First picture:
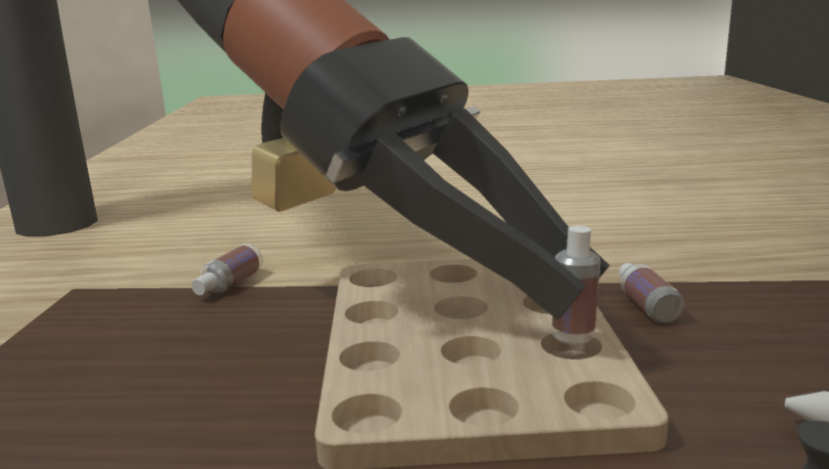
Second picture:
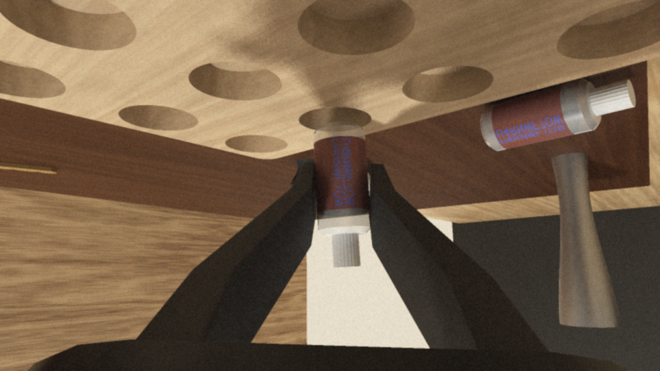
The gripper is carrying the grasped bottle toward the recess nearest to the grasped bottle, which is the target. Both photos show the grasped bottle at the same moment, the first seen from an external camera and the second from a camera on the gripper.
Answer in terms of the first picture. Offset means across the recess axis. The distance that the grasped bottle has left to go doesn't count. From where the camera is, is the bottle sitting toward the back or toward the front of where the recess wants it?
back
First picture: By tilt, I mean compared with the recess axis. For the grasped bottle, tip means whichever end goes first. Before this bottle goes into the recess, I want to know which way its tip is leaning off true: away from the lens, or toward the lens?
Toward the lens
